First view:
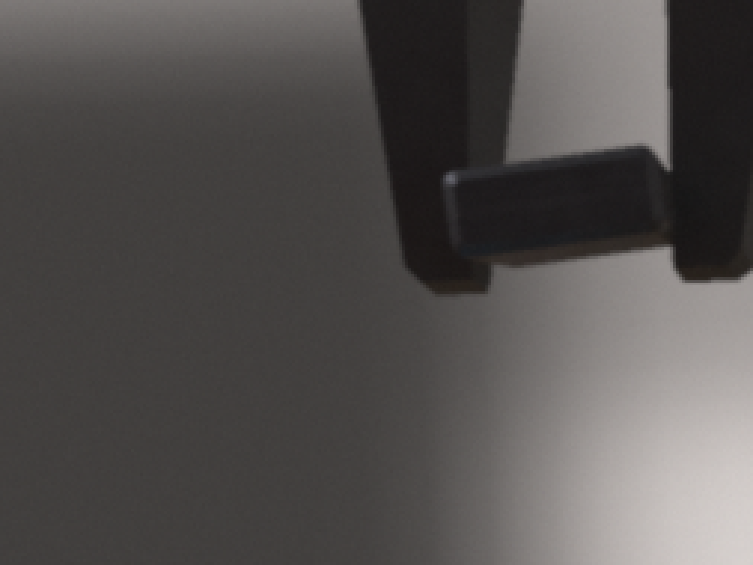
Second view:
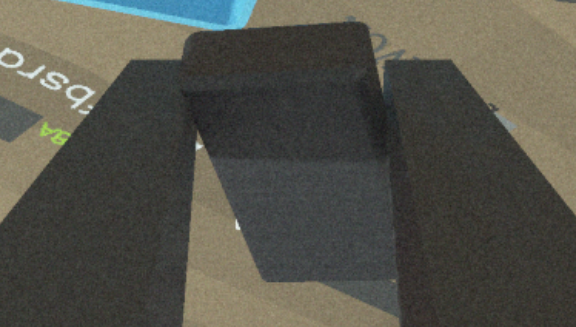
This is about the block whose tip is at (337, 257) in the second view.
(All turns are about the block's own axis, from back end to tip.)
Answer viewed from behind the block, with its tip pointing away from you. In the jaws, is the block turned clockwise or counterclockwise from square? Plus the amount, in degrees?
clockwise, 5 deg
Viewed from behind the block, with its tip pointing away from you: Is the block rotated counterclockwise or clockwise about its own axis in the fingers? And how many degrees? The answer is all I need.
clockwise, 5 deg
